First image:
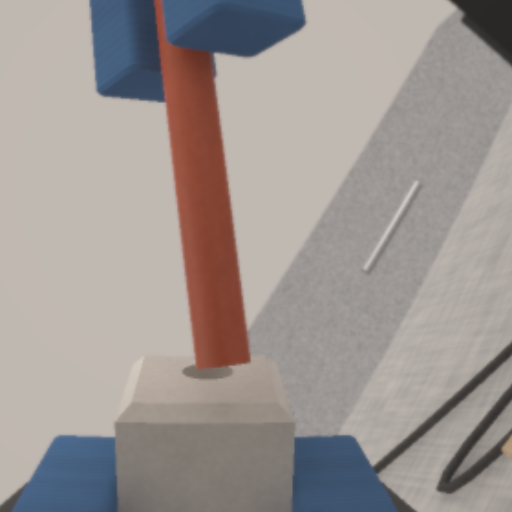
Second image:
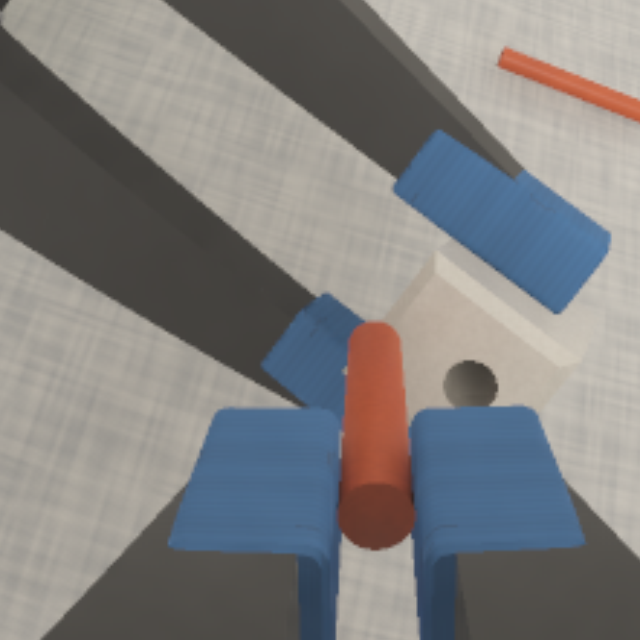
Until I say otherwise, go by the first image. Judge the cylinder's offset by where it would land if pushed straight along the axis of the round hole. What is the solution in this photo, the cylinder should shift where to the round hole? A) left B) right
A
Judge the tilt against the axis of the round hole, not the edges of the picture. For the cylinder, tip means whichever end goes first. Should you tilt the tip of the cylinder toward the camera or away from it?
away
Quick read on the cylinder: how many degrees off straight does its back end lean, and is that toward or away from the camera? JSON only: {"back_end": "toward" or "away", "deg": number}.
{"back_end": "away", "deg": 15}
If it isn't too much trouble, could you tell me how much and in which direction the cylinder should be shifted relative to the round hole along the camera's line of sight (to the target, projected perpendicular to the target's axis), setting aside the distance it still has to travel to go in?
11.2 mm away from the camera
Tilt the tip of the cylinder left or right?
Left
